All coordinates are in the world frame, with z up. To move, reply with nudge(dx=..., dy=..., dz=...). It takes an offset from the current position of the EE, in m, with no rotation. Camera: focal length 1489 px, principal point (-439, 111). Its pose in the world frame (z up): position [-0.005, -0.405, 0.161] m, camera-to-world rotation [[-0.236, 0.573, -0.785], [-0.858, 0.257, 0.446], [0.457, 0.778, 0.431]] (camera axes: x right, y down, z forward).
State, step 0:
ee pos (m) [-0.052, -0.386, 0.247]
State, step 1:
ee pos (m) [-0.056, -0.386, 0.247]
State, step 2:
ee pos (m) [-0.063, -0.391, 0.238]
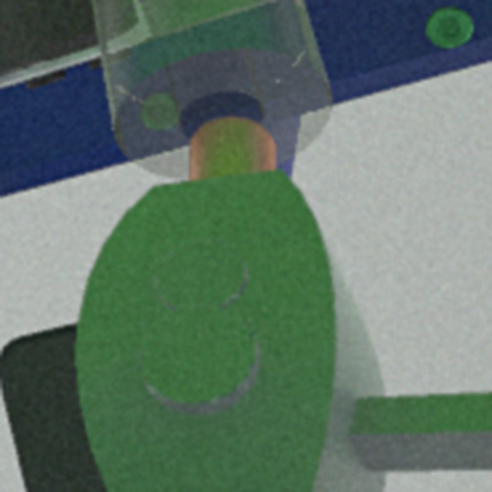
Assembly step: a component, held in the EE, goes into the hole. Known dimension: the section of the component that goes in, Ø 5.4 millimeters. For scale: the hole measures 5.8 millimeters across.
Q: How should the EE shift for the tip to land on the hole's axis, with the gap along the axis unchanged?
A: nudge(dx=0.000, dy=0.001, dz=0.002)
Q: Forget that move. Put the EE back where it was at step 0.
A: nudge(dx=0.011, dy=0.005, dz=0.009)
